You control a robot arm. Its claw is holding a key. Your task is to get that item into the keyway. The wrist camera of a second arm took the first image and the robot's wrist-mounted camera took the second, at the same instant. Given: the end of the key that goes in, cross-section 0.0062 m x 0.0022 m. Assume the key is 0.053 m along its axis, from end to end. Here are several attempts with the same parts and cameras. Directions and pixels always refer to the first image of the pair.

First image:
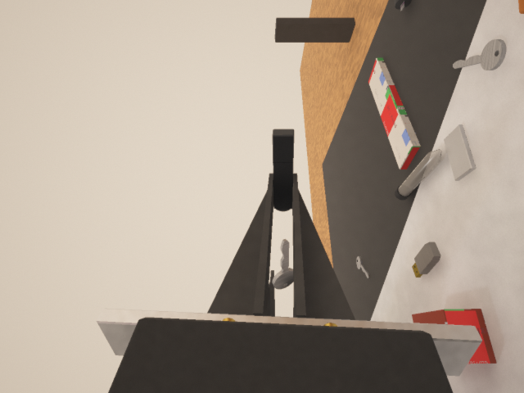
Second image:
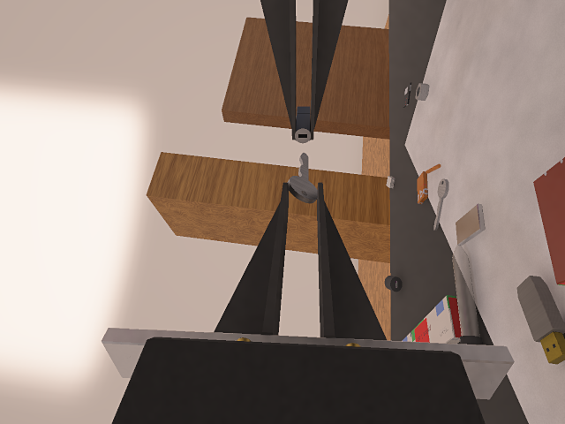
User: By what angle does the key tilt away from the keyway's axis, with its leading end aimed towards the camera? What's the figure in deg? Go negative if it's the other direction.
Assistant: 0
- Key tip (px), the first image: [284, 240]
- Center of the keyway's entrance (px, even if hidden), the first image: [283, 205]
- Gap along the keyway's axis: 31.2 mm

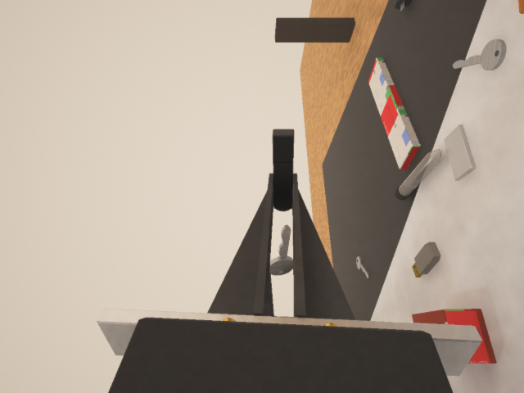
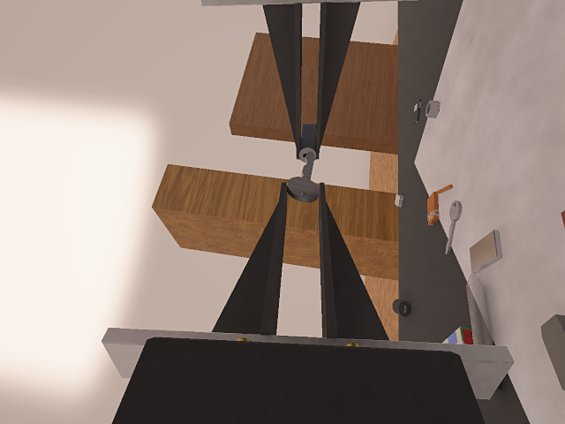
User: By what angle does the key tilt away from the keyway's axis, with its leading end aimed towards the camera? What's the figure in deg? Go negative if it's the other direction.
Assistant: 4
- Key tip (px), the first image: [286, 226]
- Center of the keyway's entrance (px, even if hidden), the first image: [283, 205]
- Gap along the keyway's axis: 11.3 mm
